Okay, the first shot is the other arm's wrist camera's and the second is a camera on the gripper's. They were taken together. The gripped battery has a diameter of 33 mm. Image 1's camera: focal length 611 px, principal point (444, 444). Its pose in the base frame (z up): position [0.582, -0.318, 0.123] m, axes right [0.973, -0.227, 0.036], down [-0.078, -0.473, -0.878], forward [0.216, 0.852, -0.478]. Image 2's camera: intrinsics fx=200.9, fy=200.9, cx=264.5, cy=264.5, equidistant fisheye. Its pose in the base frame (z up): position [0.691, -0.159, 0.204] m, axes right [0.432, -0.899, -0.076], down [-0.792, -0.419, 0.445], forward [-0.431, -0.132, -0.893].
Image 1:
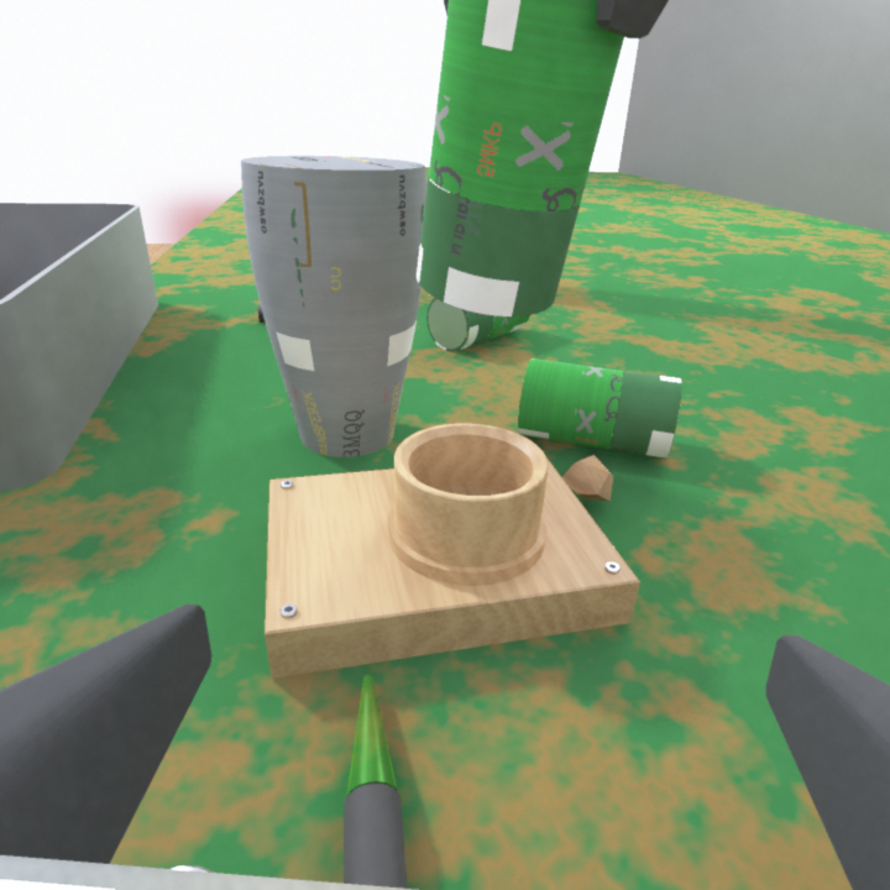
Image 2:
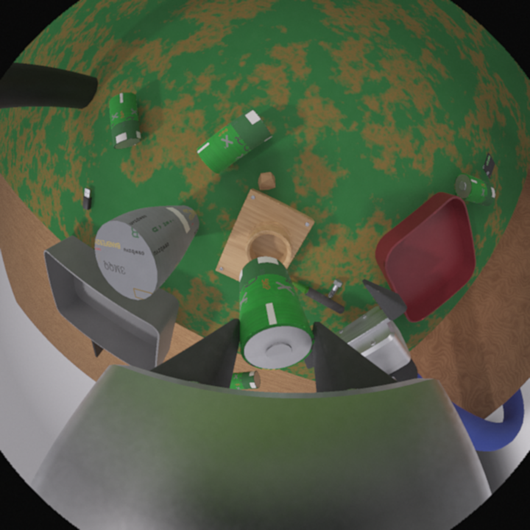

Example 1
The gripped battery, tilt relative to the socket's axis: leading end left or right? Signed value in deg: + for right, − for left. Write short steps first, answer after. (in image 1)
Leading end at (485, 286)
50 mm back along its center line: (533, 33)
If it were straight, that would be at (503, 31)
The difference has a component of 30.1 px right
At about 5.23 px/mm, that's 30.1 / 5.23 = 5.8 mm
Its tail end leans asin(5.8 / 50) = 7° that way, so its leading end points left
So: -7
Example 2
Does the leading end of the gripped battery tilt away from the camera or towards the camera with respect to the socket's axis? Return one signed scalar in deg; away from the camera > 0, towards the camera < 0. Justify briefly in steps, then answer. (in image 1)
If it were straight, the gripped battery would be seen about 76° from end-on
It's seen about 68° from end-on
Its tail end leans 76 - 68 = 8° towards the camera, so its leading end points away from the camera
So: +8
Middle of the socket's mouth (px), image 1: (471, 457)
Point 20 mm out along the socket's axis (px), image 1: (475, 389)
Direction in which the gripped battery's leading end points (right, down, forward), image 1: [-0.14, 0.79, 0.60]
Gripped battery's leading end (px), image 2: (263, 278)
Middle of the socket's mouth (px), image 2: (268, 253)
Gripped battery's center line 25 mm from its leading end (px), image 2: (268, 301)
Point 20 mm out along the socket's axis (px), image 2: (266, 263)
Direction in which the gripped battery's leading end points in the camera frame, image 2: [-0.11, -0.46, 0.88]
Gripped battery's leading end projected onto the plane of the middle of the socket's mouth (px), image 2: (268, 252)
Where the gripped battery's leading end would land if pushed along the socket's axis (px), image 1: (474, 456)
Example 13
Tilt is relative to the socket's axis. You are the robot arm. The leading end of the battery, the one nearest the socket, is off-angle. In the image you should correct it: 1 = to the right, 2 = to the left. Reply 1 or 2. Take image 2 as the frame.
1
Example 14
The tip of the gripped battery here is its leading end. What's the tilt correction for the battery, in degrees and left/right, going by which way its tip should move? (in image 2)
11° right
